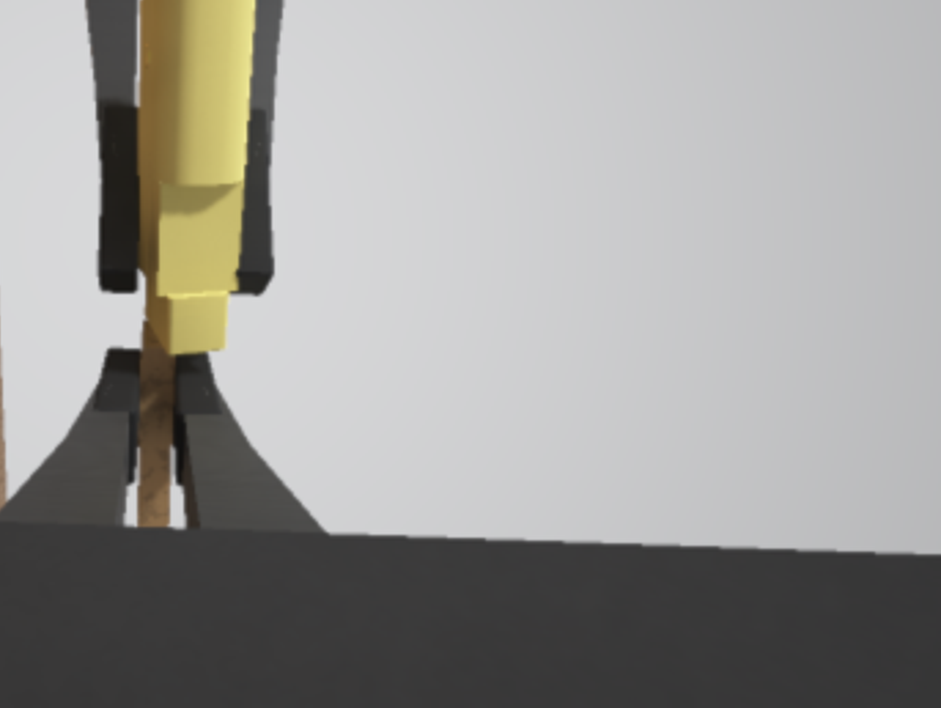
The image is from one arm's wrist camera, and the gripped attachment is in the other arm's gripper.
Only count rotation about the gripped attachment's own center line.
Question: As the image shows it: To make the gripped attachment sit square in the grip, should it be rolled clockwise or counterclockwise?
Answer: Clockwise

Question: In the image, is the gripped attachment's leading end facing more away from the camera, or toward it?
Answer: Away

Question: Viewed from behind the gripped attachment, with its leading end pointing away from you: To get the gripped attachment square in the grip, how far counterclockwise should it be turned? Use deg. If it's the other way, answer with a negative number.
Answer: -14

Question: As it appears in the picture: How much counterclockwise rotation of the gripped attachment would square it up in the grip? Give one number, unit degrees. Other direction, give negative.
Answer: -14
